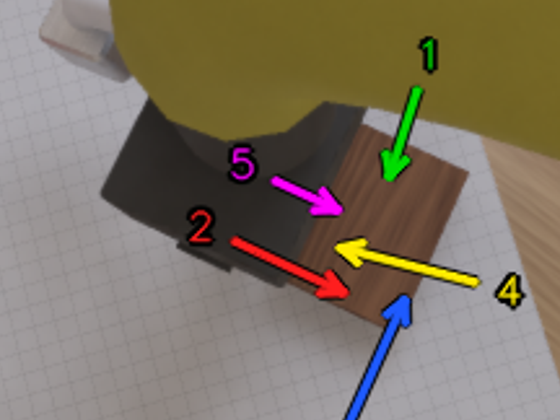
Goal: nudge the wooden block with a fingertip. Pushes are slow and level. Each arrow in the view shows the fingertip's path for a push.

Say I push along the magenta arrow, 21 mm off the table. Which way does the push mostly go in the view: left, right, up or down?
right

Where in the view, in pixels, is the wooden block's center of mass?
(372, 227)

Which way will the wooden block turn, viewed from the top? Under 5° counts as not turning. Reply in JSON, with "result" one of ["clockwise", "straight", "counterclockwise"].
{"result": "straight"}
